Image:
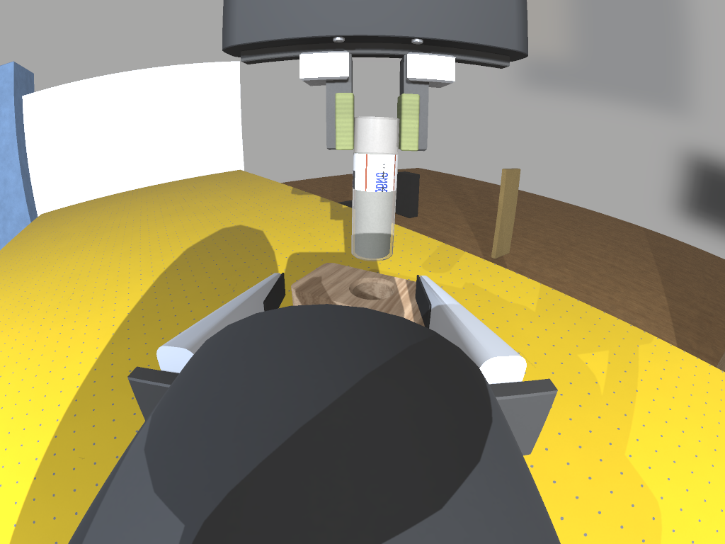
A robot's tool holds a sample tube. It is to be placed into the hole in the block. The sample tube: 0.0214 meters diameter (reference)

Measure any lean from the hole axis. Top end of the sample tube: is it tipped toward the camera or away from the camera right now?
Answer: away
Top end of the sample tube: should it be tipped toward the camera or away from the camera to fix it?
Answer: toward
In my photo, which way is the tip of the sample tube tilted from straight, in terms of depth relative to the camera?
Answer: Toward the camera
